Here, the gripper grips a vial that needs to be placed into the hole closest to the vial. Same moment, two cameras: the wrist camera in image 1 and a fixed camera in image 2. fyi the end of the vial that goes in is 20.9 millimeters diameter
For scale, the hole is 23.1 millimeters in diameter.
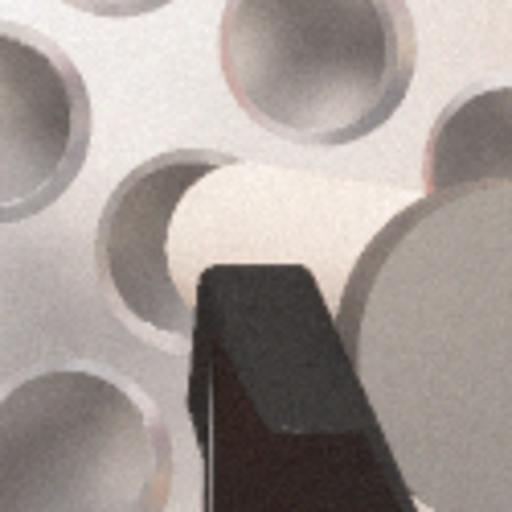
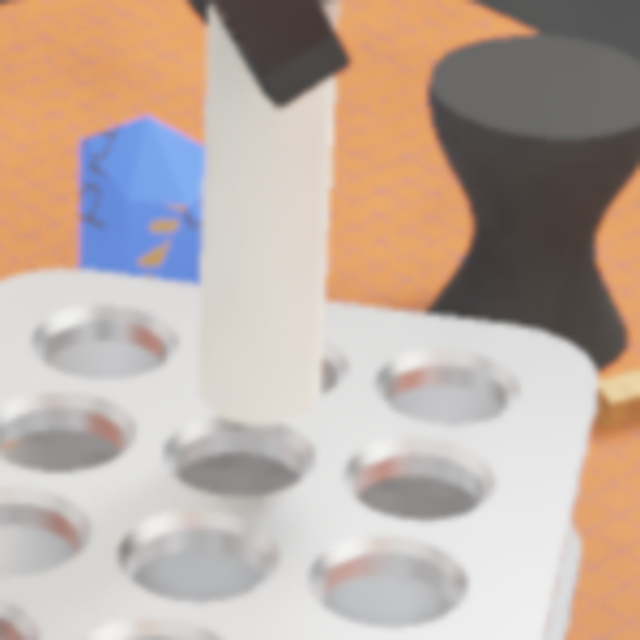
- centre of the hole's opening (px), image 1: (196, 251)
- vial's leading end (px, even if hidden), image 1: (248, 248)
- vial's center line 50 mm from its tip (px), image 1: (377, 300)
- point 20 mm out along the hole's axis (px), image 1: (231, 268)
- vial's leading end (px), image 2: (258, 396)
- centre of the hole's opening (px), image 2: (239, 455)
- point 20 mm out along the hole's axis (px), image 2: (242, 357)
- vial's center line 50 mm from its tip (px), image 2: (268, 138)
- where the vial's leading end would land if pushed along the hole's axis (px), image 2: (255, 464)
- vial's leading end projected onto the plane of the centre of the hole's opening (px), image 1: (222, 238)

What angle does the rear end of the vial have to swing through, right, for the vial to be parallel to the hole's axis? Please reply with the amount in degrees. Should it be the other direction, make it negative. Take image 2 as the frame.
0

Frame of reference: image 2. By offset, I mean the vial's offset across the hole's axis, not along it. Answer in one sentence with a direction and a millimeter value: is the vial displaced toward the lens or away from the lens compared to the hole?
It is displaced 2.7 mm toward the lens.

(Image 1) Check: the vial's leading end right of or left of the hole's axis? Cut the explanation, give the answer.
right
